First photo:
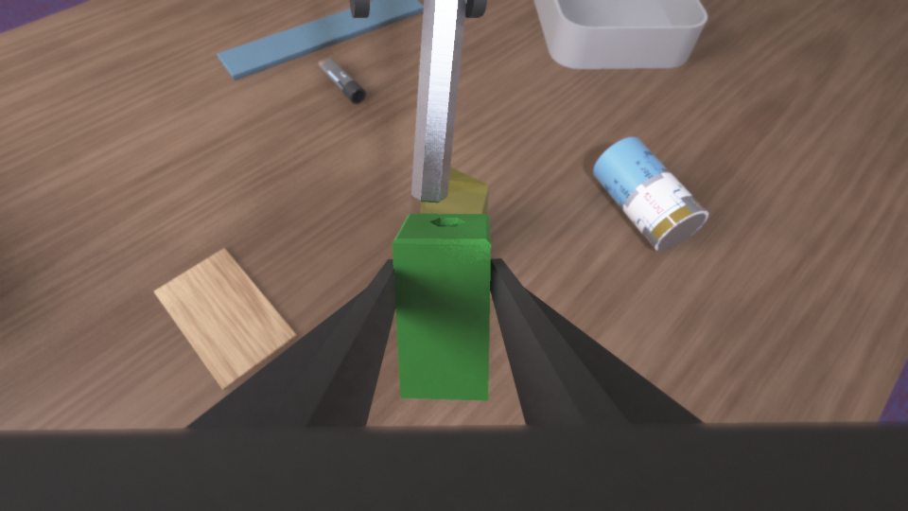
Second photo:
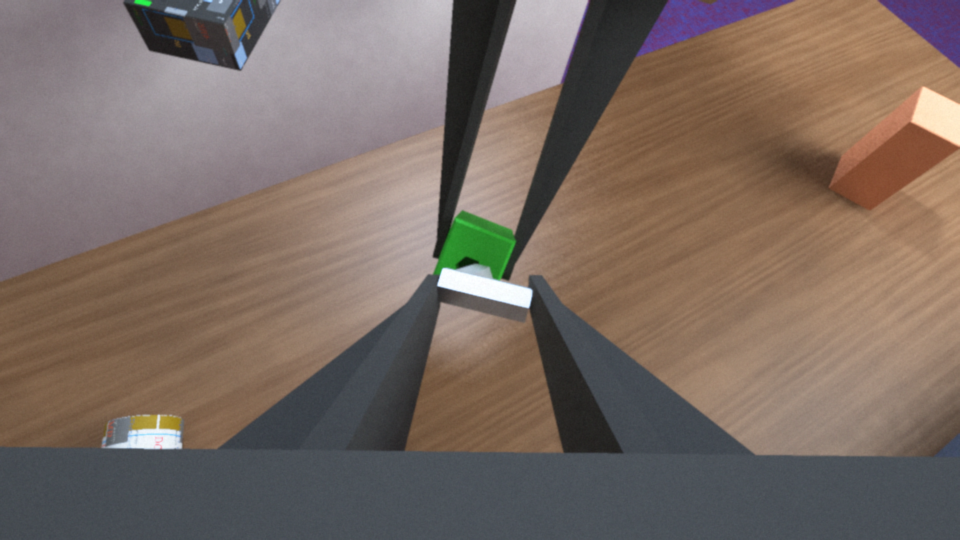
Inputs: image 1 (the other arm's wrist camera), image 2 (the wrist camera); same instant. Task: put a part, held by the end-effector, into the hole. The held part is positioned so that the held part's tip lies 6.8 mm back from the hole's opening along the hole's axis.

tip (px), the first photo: (429, 197)
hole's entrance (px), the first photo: (447, 221)
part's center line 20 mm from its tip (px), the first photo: (435, 122)
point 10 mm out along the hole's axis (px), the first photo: (447, 185)
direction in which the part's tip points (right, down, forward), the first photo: [-0.10, 0.90, 0.42]
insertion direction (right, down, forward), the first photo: [0.01, 0.95, 0.32]
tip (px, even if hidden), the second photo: (480, 276)
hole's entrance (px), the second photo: (468, 269)
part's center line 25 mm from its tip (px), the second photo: (471, 281)
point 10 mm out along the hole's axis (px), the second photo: (466, 274)
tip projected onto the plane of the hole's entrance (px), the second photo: (480, 273)
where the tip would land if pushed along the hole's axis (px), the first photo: (429, 222)
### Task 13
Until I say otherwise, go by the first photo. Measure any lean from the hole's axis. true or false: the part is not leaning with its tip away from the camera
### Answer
false
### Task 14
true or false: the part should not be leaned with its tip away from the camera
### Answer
true
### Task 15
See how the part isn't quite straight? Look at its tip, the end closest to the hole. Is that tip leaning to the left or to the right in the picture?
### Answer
Left
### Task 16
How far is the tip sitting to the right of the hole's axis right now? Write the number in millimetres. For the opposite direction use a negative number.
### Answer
-4.9
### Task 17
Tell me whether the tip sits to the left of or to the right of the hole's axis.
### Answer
left
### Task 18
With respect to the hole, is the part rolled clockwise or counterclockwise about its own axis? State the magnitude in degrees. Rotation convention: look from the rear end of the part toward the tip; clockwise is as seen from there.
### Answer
9° counterclockwise
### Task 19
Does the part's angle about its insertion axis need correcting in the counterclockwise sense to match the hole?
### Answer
No.
